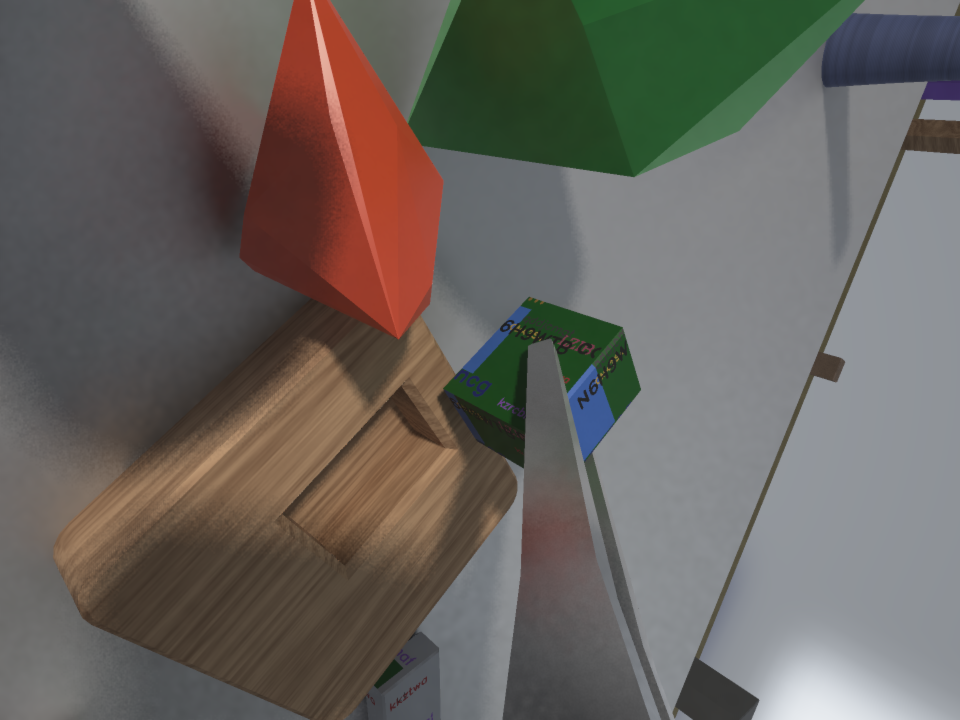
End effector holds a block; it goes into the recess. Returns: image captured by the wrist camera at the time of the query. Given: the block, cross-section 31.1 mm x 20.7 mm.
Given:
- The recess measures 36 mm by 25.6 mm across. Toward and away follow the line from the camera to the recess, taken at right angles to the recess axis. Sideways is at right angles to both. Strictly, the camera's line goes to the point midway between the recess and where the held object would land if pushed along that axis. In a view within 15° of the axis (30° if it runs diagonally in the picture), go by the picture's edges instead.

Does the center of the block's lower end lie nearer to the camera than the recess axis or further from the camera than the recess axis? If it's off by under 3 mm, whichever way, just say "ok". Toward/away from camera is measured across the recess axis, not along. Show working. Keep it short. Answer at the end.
Leading end at [500, 368], recess at [377, 481]
Gap along the axis ≈ 4.9 mm
Pushed straight in, it lands at [486, 362]
Its miss has a component of 35.5 px further from the camera
Scale that way ≈ 2.78 px/mm
Offset = 35.5 / 2.78 = 12.8 mm
Answer: further
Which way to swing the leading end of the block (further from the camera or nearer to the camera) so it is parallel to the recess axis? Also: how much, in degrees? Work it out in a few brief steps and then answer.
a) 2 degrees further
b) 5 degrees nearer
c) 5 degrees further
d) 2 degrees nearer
If it were straight, the block would be seen about 52° from end-on
It's seen about 50° from end-on
Its tail end leans 52 - 50 = 2° nearer to the camera, so its leading end points further from the camera
Answer: d
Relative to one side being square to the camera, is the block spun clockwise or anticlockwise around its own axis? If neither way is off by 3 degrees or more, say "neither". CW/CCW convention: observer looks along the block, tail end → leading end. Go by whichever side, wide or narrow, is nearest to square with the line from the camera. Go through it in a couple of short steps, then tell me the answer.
Across its leading end, its midline runs from [460, 412] to [537, 327]
Square to the camera, that would run from [475, 424] to [525, 313]
So it's rolled about 27° clockwise
Answer: clockwise
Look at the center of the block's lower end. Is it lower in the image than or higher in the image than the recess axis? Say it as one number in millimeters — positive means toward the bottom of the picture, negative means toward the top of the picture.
-36.7
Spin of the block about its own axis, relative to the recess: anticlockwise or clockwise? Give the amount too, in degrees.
0 degrees
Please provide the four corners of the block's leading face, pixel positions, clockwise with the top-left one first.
[525, 300], [548, 352], [475, 436], [444, 387]
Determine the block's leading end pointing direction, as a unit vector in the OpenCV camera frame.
[-0.68, -0.31, 0.67]
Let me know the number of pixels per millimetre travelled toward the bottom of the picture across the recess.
4.6
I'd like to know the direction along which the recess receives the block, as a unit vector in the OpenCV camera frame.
[-0.71, -0.31, 0.64]
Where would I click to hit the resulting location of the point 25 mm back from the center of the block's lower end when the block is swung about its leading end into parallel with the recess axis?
[584, 405]
